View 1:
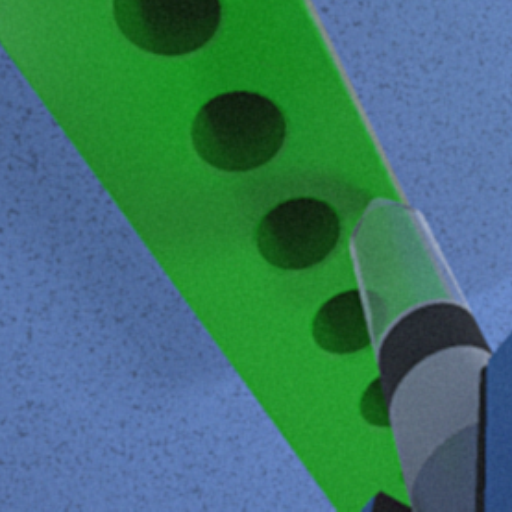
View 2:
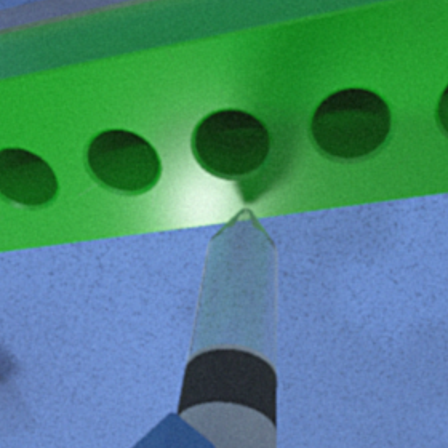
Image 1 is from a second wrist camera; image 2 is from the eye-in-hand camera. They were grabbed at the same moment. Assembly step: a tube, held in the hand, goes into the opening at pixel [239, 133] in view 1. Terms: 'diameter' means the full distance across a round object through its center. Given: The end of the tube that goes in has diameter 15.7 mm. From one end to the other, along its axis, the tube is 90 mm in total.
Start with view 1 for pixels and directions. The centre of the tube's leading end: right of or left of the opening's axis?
Right
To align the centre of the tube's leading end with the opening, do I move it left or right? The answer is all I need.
Left
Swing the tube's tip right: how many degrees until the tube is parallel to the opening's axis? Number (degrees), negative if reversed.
0
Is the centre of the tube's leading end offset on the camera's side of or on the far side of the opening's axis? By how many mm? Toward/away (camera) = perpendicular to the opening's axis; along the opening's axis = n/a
22 mm to the far side
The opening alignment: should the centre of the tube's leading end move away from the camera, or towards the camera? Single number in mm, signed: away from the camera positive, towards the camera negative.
-22
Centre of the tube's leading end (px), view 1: (377, 206)
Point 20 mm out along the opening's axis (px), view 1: (234, 176)
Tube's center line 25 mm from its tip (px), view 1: (401, 271)
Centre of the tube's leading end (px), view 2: (245, 214)
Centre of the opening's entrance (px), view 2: (351, 126)
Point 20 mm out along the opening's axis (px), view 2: (364, 175)
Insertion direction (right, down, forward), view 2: [0.07, -0.55, 0.83]
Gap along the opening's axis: 3 mm
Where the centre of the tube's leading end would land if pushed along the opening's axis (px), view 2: (246, 206)
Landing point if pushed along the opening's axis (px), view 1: (375, 199)
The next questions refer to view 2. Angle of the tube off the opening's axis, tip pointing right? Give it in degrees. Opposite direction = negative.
0
